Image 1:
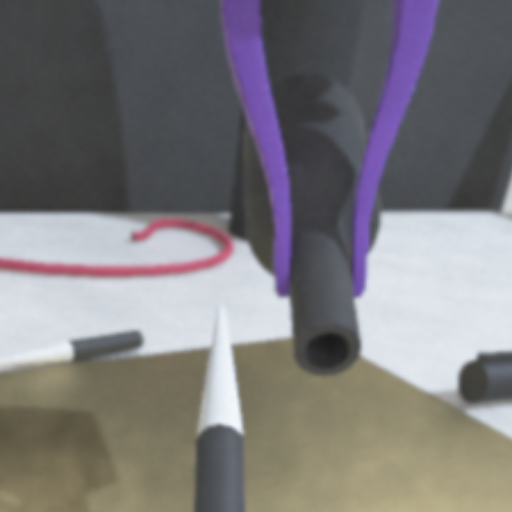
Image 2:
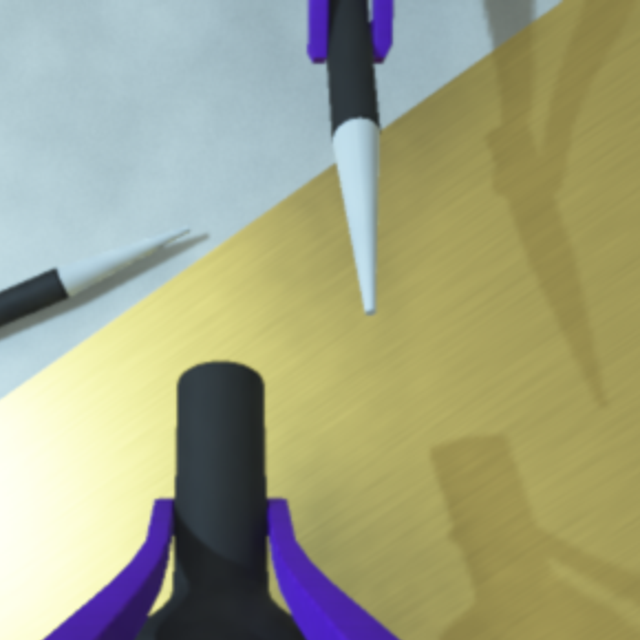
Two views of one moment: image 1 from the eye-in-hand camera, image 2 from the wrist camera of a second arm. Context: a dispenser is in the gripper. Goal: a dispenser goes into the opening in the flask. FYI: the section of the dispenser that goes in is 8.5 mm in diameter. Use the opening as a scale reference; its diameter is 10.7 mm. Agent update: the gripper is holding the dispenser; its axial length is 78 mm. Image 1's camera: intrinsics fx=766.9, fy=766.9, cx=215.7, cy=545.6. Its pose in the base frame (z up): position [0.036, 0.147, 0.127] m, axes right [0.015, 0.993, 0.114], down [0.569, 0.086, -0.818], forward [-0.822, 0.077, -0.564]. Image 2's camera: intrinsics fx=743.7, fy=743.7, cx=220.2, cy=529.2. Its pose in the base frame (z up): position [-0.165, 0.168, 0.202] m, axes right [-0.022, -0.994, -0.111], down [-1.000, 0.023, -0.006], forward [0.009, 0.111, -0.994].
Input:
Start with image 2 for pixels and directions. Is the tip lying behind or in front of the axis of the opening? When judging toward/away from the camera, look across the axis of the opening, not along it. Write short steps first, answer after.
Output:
Image 2: tip at (370, 312), opening at (220, 383)
Image 1: tip at (220, 309), opening at (327, 351)
Let g be the gap along the axis, d the offset away from image 2's camera, and s the offset to the right in image 2
s ≈ 26.5 mm
In image 2 it looks 11.6 mm out along the axis: 0.86 g - 0.51 d + 0.06 s = 11.6
In image 1 it looks -12.0 mm out along the axis: 0.65 g + 0.72 d - 0.24 s = -12.0
Solving: g = 4.6 mm, d = -11.9 mm
Answer: In front
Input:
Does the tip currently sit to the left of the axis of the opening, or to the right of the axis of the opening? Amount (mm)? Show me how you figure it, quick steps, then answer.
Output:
Tip at (370, 312), opening at (220, 383)
Gap along the axis ≈ 4.6 mm
Pushed straight in, it lands at (372, 336)
Its miss has a component of 153.2 px to the right
Scale that way ≈ 5.79 px/mm
Offset = 153.2 / 5.79 = 26.5 mm
Answer: 26.5 mm right
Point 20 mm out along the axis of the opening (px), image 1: (334, 411)
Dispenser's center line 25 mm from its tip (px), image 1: (220, 390)
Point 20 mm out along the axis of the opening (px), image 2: (220, 292)
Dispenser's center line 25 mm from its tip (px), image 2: (361, 194)
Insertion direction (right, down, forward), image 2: [0.00, 0.94, -0.34]
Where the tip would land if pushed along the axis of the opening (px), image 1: (220, 296)
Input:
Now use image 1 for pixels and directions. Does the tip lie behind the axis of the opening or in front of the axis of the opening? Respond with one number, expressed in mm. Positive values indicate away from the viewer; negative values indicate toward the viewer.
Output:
-17.5
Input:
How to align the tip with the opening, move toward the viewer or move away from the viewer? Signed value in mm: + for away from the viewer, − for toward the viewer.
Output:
17.5
